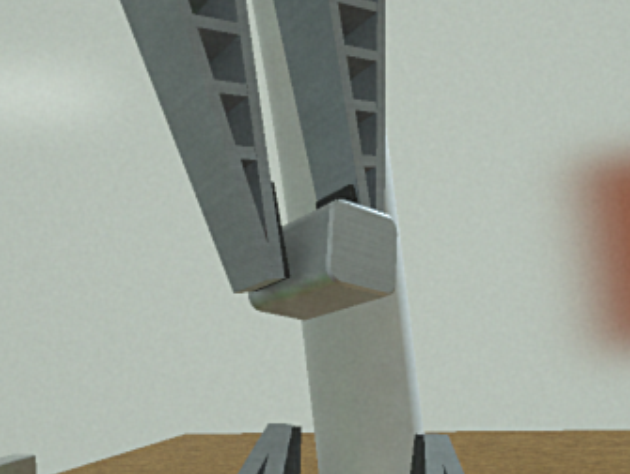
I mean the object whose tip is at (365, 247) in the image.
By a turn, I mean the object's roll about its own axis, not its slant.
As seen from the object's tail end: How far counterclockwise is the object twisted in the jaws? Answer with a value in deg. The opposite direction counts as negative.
+16
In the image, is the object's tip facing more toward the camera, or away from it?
Toward
